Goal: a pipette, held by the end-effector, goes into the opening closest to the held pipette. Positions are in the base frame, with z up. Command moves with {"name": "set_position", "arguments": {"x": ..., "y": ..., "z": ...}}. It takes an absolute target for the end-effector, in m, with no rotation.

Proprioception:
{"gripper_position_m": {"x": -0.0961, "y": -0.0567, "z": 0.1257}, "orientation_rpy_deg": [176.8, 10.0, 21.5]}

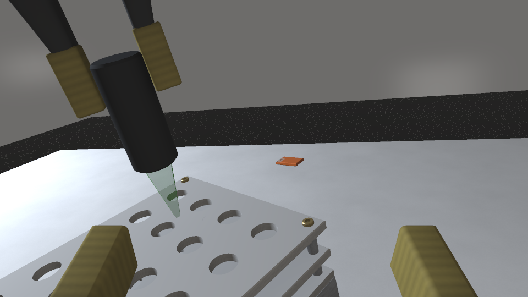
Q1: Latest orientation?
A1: [176.8, 10.0, 21.5]
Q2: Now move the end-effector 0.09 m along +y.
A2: {"name": "set_position", "arguments": {"x": -0.0961, "y": 0.0333, "z": 0.1257}}
